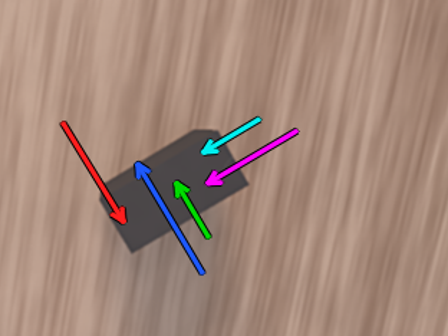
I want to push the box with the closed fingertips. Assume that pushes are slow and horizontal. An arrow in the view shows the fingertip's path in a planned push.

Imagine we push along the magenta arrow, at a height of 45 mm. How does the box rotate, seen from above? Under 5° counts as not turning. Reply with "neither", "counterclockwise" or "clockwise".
clockwise
